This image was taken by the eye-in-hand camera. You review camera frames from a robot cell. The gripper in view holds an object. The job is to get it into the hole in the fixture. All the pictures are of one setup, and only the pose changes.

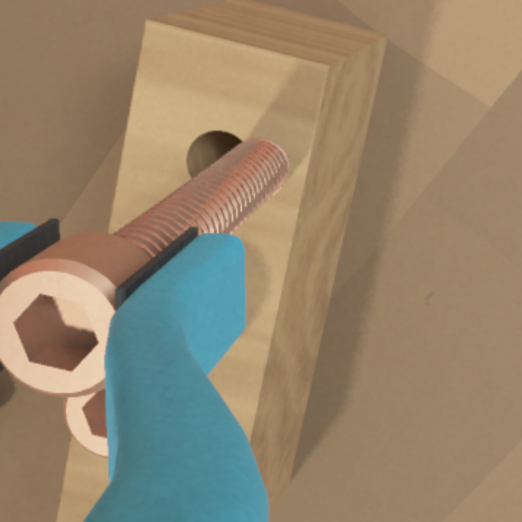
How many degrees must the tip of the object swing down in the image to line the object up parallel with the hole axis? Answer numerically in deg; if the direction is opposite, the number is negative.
1.4
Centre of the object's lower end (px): (261, 165)

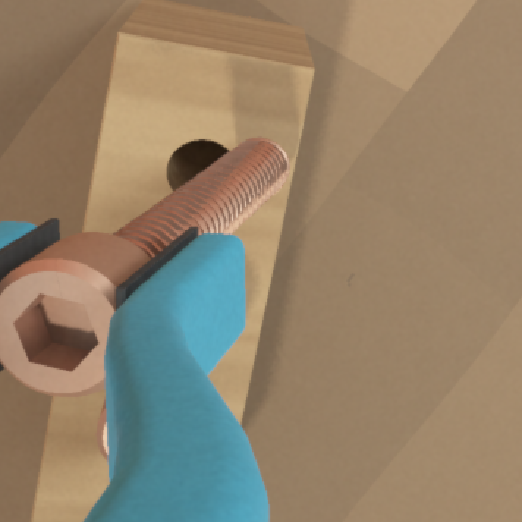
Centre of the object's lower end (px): (261, 165)

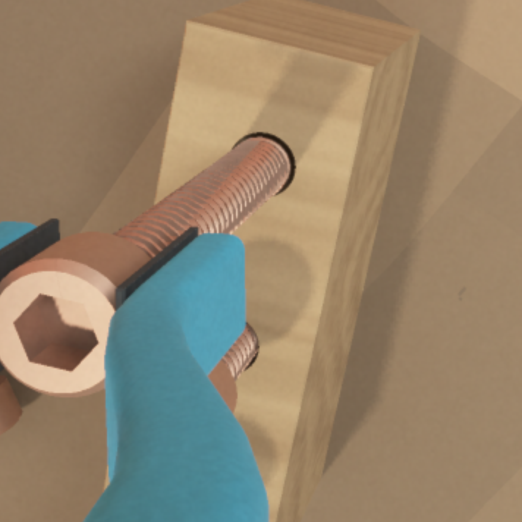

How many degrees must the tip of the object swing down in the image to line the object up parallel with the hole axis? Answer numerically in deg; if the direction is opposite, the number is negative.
0.0
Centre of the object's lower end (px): (261, 165)

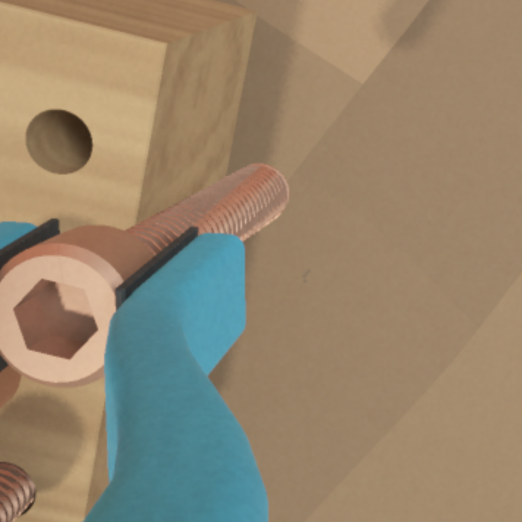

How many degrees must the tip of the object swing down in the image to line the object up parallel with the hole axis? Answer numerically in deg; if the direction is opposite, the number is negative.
-5.2
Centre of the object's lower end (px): (261, 191)

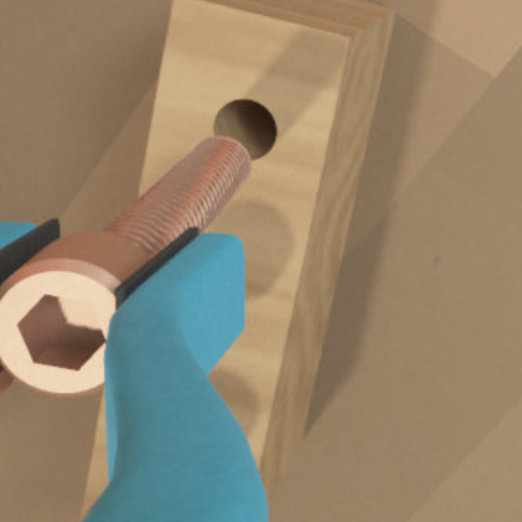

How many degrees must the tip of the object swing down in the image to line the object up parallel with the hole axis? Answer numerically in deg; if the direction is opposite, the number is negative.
0.7
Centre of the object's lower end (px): (222, 163)

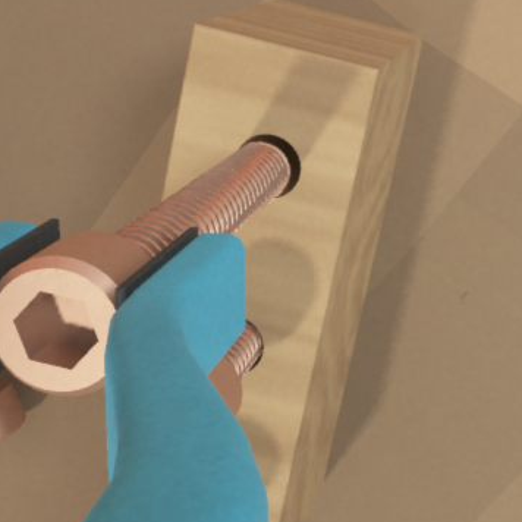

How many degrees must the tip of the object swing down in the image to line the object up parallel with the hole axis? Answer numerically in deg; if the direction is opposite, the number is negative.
0.0
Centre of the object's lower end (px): (261, 169)

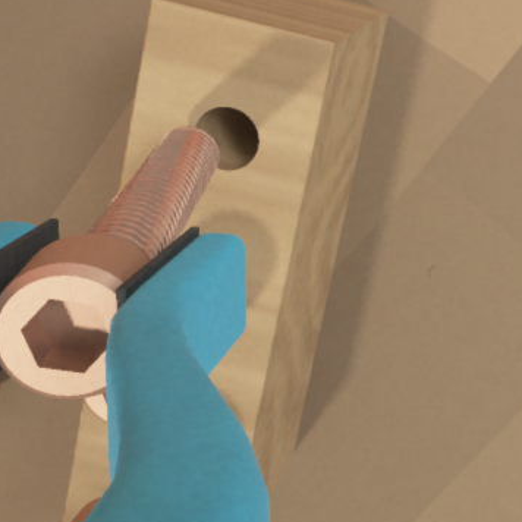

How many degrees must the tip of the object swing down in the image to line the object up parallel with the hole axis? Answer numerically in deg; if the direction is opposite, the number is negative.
2.2
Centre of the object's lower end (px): (189, 154)

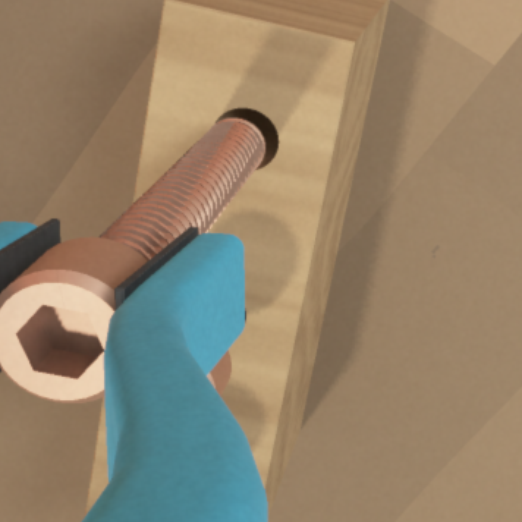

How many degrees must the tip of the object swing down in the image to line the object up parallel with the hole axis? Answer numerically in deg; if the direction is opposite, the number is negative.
-0.2
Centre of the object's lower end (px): (236, 145)
